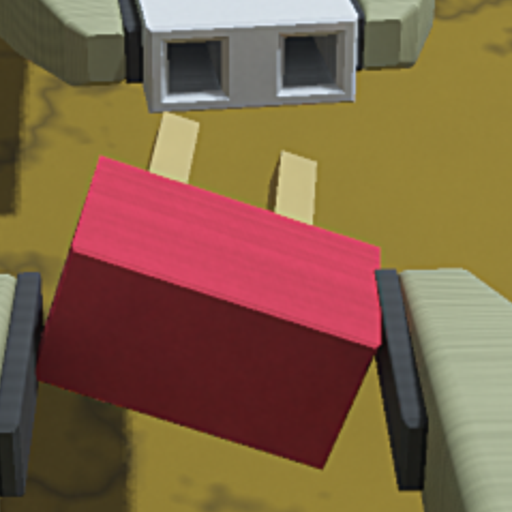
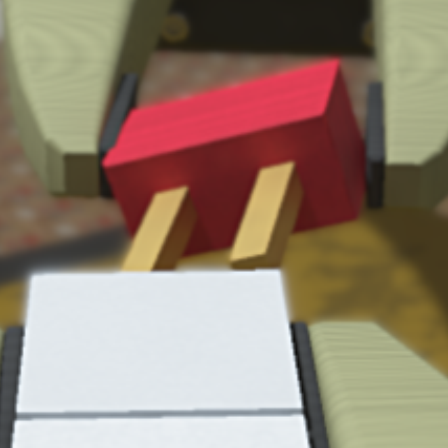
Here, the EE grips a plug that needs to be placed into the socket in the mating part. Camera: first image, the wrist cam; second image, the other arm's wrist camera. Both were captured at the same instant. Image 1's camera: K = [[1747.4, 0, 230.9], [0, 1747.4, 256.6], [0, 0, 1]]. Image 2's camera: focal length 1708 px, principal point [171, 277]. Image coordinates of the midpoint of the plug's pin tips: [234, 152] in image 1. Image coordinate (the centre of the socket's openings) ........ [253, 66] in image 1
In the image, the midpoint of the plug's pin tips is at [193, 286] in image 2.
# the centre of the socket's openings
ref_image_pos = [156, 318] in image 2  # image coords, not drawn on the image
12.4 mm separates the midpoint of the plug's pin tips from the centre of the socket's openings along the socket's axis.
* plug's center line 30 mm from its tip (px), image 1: [209, 313]
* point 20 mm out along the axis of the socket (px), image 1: [285, 150]
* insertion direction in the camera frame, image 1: [-0.14, -0.48, 0.87]
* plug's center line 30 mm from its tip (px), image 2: [241, 161]
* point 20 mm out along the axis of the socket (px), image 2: [153, 218]
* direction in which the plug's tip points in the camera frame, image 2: [-0.19, 0.46, -0.87]
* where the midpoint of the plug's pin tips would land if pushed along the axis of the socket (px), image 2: [197, 352]
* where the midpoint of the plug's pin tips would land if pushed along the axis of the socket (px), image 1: [218, 100]
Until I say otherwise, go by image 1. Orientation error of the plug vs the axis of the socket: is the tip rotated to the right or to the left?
right
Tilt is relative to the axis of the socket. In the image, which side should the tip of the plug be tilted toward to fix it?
Left
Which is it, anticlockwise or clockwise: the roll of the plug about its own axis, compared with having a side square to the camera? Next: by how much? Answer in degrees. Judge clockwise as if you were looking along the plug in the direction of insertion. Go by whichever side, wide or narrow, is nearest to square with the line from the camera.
clockwise, 10.3 degrees
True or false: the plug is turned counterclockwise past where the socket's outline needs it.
False
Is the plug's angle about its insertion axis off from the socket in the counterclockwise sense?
No.
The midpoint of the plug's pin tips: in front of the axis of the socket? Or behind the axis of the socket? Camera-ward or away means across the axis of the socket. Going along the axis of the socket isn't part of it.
behind
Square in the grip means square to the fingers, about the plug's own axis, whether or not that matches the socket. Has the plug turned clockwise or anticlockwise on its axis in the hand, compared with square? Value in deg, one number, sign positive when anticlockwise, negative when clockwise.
-18.4
